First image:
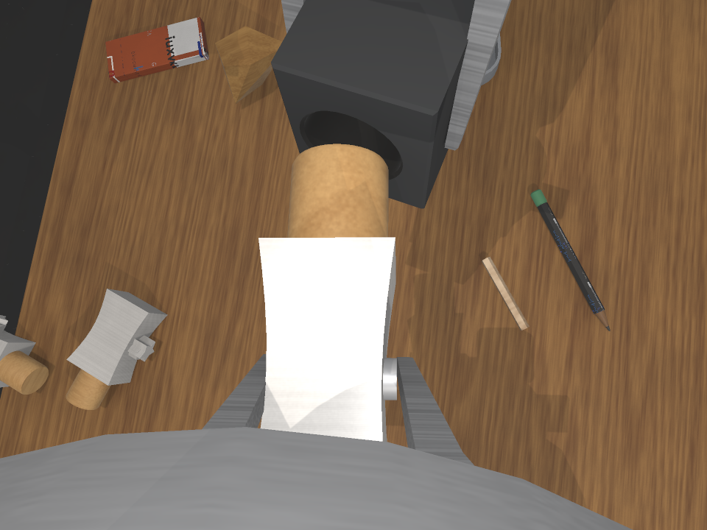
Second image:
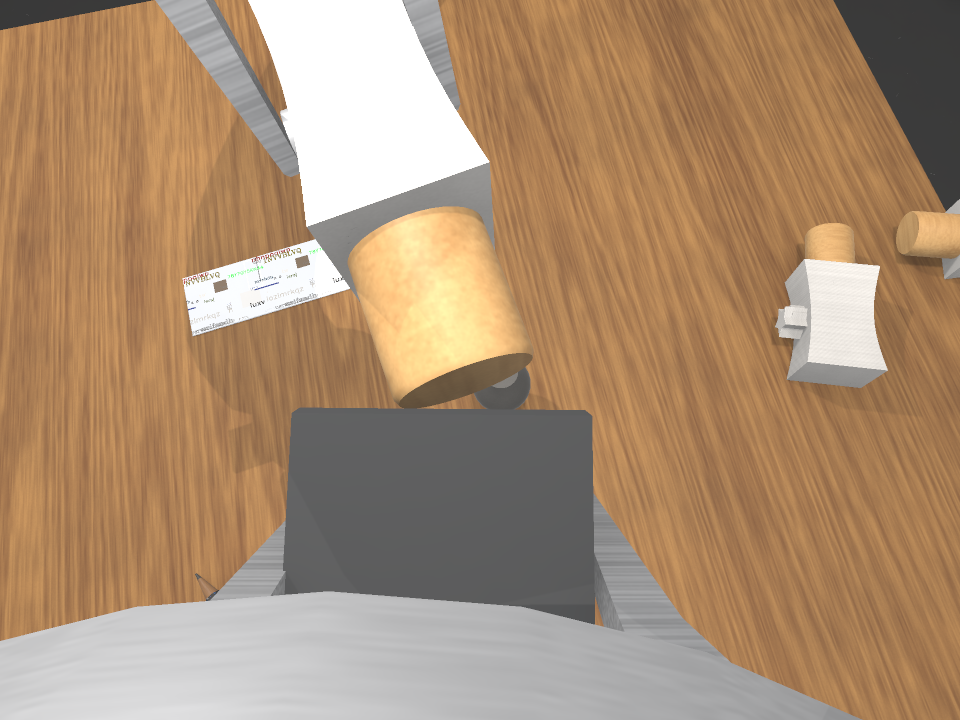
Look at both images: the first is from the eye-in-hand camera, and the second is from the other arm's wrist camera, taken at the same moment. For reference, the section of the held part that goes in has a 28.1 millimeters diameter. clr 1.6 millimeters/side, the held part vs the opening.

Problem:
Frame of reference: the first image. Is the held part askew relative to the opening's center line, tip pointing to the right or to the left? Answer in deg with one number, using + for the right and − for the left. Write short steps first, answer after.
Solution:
Tip at (340, 166)
50 mm back along its center line: (334, 338)
If it were straight, that would be at (266, 323)
The difference has a component of 67.5 px to the right
At about 3.78 px/mm, that's 67.5 / 3.78 = 17.9 mm
Its rear end leans asin(17.9 / 50) = 21° that way, so its tip points to the left
Final answer: -21
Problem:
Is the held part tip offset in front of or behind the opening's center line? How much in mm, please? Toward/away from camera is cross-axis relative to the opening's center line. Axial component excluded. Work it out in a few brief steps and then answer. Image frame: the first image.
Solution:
The first image: tip at (340, 166), opening at (350, 148)
The second image: tip at (466, 382), opening at (465, 421)
Let g be the gap along the axis, d the offset away from the first image's camera, and s the offset to the right in the first image
s ≈ -0.4 mm
In the first image it looks 5.9 mm out along the axis: 0.88 g + 0.47 d = 5.9
In the second image it looks 7.4 mm out along the axis: 1.0 g - 0.06 d - 0.02 s = 7.4
Solving: g = 7.3 mm, d = -1.2 mm
Final answer: In front, 1.2 mm
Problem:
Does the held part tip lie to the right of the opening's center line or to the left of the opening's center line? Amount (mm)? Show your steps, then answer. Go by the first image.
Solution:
Tip at (340, 166), opening at (350, 148)
Gap along the axis ≈ 7.3 mm
Pushed straight in, it lands at (349, 146)
Its miss has a component of 1.5 px to the left
Scale that way ≈ 3.38 px/mm
Offset = 1.5 / 3.38 = 0.4 mm
Final answer: Left, 0.4 mm
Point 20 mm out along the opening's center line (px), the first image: (323, 205)
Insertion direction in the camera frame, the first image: [0.38, -0.88, 0.28]
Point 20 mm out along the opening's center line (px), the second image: (467, 317)
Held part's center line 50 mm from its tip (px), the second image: (384, 157)
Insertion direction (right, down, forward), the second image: [-0.01, 0.99, -0.16]
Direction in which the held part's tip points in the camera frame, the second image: [0.34, 0.91, -0.22]
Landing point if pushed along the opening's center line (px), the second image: (465, 420)
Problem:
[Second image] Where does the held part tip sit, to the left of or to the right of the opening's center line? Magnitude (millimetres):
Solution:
Right, 0.1 mm
